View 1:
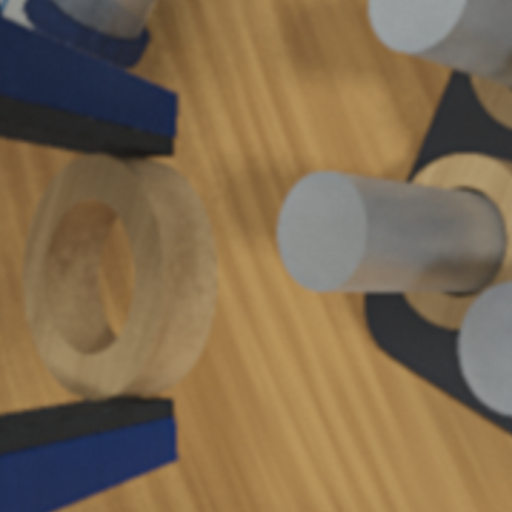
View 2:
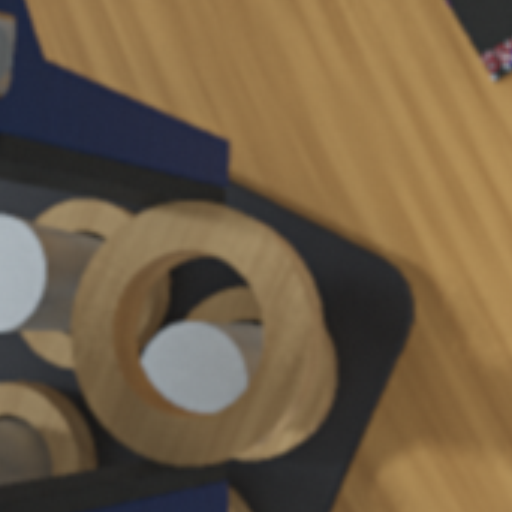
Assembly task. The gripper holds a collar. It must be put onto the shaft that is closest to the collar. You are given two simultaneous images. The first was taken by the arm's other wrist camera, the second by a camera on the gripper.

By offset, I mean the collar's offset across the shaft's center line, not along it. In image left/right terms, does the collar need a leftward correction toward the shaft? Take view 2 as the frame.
Yes
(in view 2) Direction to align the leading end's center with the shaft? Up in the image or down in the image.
down
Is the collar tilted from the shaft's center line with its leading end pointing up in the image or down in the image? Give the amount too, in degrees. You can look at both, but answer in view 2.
0°
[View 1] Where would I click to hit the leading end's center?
[142, 277]
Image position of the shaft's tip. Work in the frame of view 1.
[320, 231]
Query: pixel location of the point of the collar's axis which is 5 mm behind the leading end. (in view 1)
[111, 277]
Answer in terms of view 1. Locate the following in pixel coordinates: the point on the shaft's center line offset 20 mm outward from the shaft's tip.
[213, 223]
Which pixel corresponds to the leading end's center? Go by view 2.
[207, 334]
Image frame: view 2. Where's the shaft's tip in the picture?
[191, 381]
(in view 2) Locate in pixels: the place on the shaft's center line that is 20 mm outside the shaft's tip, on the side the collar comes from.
[147, 388]
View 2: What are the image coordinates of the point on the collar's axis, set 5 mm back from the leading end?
[195, 333]
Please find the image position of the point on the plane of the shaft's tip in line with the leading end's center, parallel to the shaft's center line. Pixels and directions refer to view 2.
[252, 334]
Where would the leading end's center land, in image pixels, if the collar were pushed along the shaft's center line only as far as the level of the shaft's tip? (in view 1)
[272, 279]
